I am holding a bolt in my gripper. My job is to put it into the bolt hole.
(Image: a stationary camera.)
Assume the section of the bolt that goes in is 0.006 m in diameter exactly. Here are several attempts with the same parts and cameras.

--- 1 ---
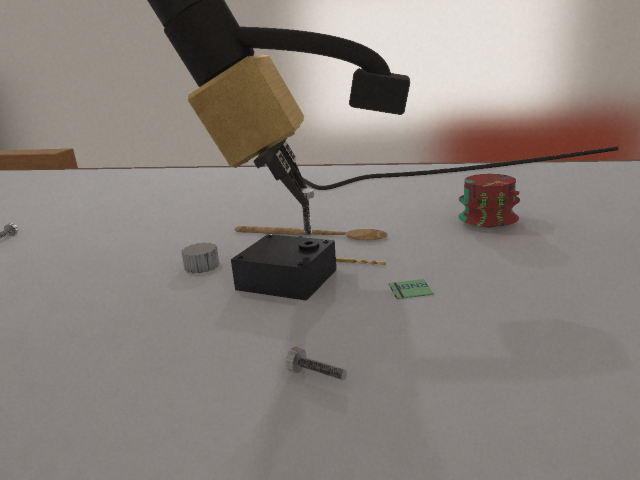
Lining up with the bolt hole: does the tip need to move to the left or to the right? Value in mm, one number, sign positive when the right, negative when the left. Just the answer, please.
0
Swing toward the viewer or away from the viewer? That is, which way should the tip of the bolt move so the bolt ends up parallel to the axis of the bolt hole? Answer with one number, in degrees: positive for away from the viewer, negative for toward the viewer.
0

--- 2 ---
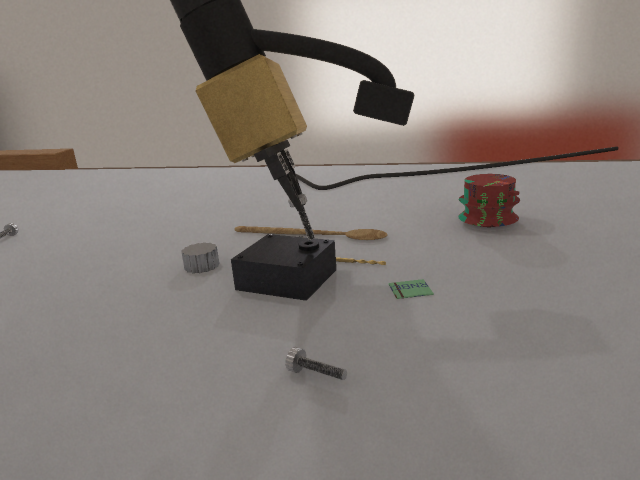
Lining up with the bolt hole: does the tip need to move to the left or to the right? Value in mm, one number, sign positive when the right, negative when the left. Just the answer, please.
-3
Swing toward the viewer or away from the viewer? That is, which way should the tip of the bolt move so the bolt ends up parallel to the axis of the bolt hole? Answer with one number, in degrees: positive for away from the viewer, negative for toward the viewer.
2

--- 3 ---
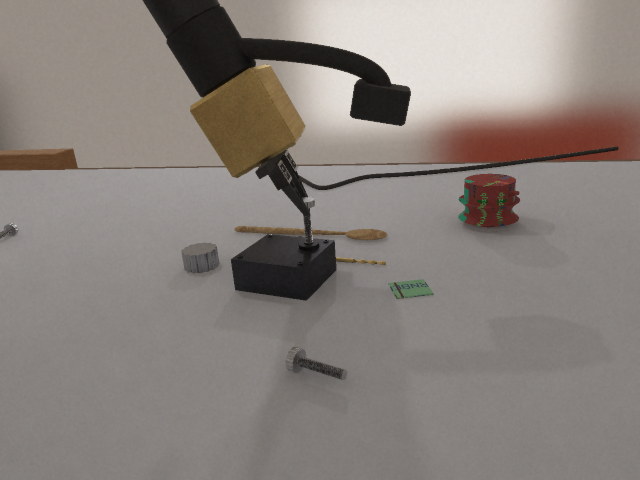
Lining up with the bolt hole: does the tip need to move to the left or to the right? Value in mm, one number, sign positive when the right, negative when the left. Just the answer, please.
0
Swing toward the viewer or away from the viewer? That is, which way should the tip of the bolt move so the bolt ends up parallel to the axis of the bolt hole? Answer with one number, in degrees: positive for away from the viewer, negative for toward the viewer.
0

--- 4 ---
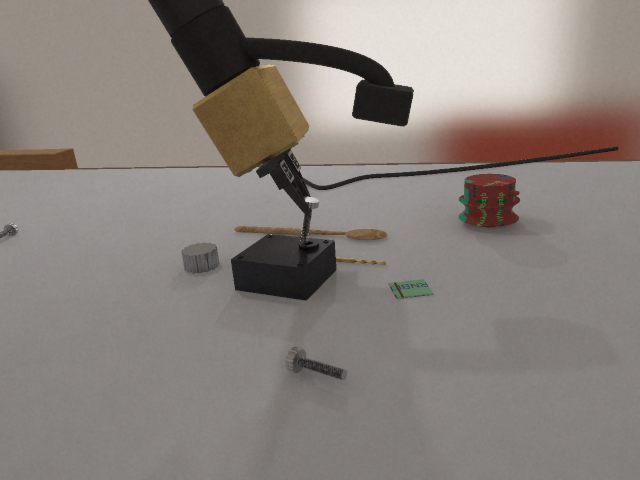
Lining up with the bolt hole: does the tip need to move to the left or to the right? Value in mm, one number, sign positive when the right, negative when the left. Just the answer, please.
4
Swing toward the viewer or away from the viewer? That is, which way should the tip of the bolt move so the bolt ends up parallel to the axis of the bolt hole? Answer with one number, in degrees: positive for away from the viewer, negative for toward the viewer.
-2

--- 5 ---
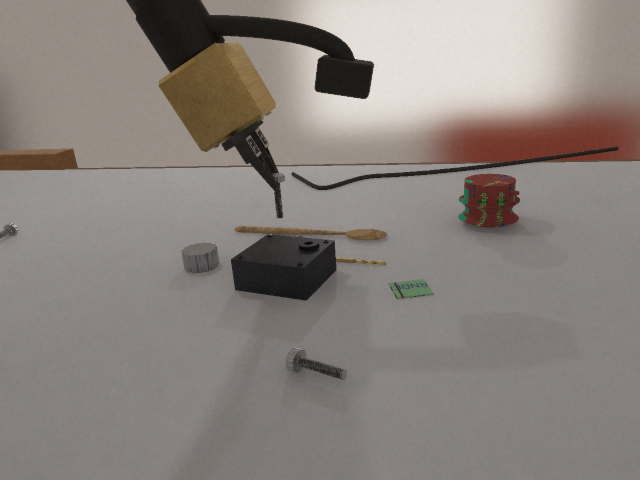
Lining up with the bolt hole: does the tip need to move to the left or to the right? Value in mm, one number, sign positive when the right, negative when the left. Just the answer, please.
21
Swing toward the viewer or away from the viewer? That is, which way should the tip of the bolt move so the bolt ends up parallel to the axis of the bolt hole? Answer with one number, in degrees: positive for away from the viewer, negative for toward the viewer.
0
